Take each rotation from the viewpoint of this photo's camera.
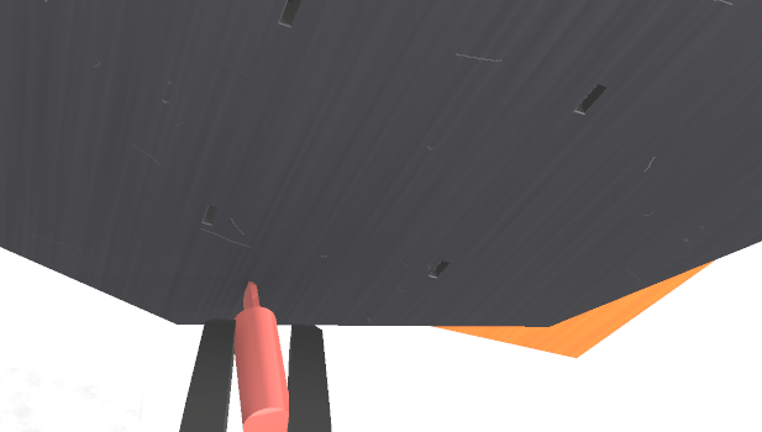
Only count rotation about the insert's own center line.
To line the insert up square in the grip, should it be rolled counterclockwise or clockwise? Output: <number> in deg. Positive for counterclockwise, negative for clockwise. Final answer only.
15
